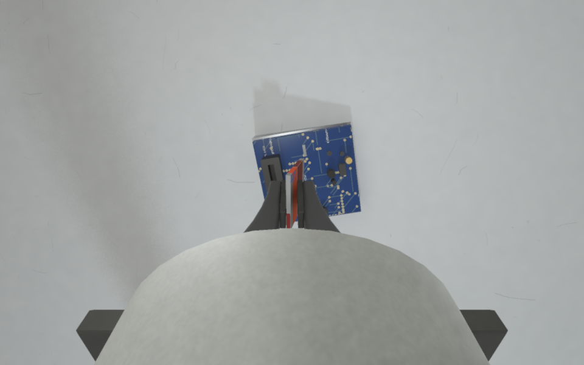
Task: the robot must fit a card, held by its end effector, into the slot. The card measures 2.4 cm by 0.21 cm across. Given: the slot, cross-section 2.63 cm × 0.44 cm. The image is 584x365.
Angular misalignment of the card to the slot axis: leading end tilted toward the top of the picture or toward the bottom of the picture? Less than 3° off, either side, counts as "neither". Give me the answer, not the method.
neither

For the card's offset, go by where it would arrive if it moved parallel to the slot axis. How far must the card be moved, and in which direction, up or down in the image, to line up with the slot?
16.2 mm down

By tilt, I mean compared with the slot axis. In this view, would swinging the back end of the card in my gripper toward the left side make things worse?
Yes

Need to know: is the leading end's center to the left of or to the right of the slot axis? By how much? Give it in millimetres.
right, 18.5 mm

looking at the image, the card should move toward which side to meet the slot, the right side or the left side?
the left side

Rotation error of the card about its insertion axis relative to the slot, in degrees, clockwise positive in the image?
+10

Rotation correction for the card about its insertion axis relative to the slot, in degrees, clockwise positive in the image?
-10

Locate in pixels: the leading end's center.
(301, 181)

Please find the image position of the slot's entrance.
(274, 182)

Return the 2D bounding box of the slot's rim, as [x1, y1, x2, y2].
[267, 164, 280, 199]

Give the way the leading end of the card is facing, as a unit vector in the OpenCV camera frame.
[0.21, -0.29, 0.93]

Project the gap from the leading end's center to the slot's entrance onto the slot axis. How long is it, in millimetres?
Hard to tell from this far: probably 50 to 72 mm. A closer look would settle it.

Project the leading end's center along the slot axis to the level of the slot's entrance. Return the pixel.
(300, 160)

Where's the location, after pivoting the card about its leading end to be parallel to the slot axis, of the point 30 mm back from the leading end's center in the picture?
(303, 200)
